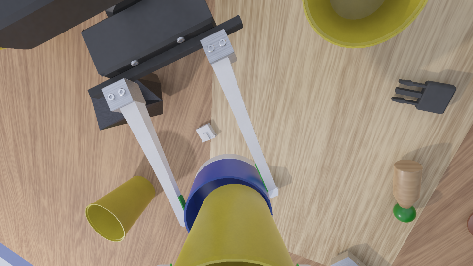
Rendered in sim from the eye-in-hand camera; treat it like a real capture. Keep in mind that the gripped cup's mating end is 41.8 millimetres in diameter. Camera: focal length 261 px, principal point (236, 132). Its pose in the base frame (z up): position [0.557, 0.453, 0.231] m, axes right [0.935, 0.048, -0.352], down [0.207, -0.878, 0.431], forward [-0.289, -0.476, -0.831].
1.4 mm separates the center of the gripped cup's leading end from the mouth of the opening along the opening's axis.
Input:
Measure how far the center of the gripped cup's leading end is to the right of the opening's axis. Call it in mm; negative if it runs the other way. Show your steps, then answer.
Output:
Tip at (234, 215), opening at (228, 217)
Gap along the axis ≈ 1.4 mm
Pushed straight in, it lands at (234, 213)
Its miss has a component of 6.1 px to the right
Scale that way ≈ 1.61 px/mm
Offset = 6.1 / 1.61 = 3.8 mm
=> 3.8
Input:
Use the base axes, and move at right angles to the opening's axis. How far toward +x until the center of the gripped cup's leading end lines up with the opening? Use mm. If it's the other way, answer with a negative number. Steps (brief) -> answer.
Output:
Move to the right ≈ -3.8 mm, along [0.94, 0.02, -0.35]
Move away from the viewer ≈ 2.5 mm, along [0.10, -0.97, 0.21]
x: -3.8 × 0.94 + 2.5 × 0.1 = -3.3 mm
=> -3.3
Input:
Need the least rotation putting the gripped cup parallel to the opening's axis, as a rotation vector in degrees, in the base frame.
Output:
[0, 0, 0]
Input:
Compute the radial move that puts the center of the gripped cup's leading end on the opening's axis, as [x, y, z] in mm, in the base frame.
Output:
[-3.3, -2.5, 1.9]
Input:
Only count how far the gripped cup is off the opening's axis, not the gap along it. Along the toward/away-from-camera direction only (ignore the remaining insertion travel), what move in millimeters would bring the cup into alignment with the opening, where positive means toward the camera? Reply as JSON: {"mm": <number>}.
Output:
{"mm": -2.5}
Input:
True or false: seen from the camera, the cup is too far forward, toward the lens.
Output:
True
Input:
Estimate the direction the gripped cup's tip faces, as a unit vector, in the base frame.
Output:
[-0.34, -0.23, -0.91]
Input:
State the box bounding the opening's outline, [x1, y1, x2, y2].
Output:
[186, 178, 270, 253]
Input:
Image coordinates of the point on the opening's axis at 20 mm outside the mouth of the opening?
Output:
(227, 238)
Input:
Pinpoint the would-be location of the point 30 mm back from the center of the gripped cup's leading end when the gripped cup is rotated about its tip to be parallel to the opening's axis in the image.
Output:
(234, 248)
